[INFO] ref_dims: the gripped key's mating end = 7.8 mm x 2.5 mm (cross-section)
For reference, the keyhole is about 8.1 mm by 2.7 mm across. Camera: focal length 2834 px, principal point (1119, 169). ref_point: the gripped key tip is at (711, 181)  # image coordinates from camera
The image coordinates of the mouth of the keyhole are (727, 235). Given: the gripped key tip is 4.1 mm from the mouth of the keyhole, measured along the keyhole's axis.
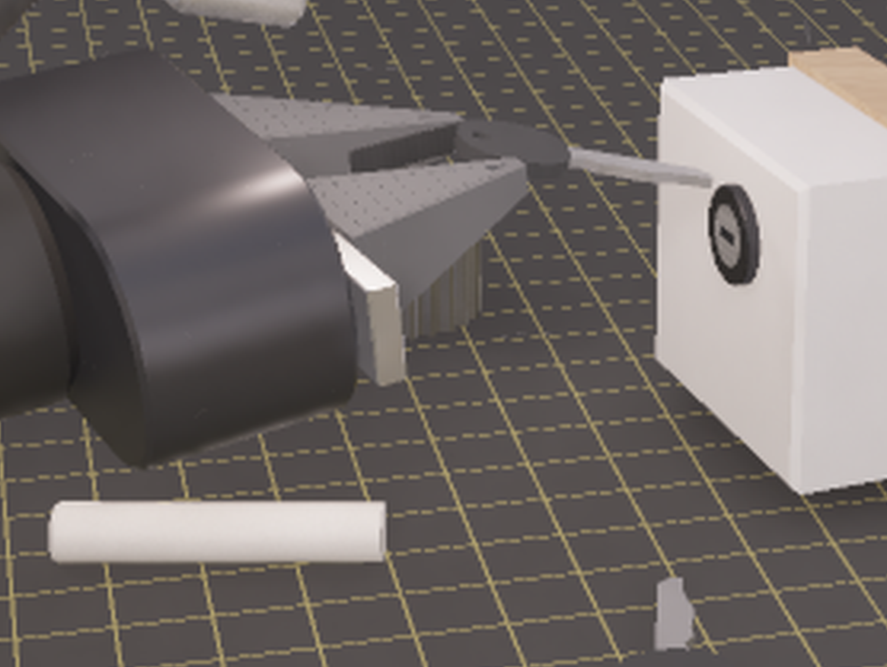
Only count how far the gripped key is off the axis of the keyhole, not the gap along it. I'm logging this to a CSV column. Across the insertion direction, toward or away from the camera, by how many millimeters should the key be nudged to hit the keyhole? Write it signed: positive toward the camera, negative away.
-4.8
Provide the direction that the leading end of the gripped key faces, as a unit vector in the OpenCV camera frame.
[0.91, 0.16, 0.38]
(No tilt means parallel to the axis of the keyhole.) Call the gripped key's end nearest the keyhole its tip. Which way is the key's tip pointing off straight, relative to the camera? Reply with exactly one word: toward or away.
toward
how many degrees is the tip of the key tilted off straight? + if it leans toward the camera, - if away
+7°
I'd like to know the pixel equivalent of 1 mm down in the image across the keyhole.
4.5
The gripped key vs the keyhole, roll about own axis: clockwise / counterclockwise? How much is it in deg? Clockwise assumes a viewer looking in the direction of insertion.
Hard to tell from this view: somewhere between 39° clockwise and 3° counterclockwise. A closer look or another angle would help.
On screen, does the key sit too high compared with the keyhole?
Yes
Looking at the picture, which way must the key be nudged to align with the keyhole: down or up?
Down
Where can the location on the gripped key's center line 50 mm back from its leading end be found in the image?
(484, 144)
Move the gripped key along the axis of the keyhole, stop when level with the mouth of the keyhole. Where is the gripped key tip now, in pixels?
(728, 179)
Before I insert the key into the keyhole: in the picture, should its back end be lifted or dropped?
Dropped
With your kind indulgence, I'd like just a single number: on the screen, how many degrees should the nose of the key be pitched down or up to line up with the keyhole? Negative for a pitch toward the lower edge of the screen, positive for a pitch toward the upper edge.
+16°
